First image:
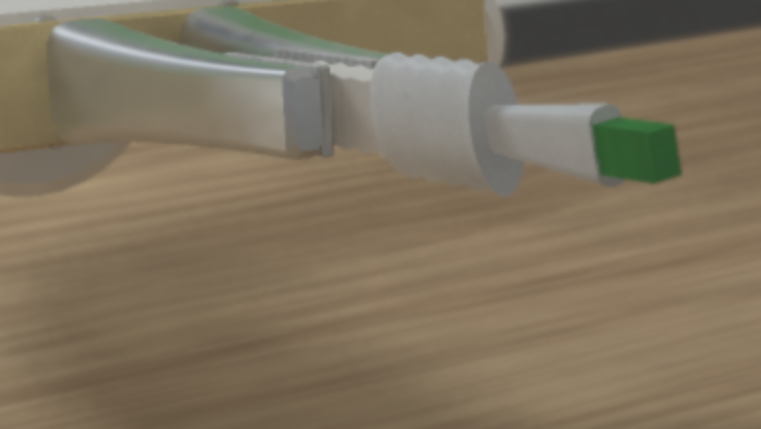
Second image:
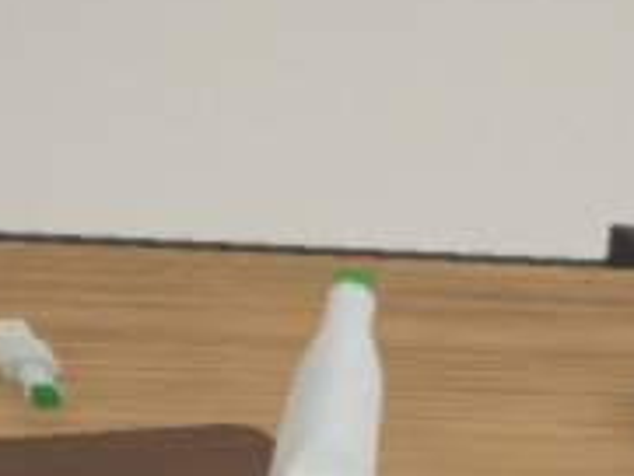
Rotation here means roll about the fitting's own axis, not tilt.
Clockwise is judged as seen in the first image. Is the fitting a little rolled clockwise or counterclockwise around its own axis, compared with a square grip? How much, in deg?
8.1° counterclockwise

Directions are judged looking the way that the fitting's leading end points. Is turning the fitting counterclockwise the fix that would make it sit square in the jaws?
yes
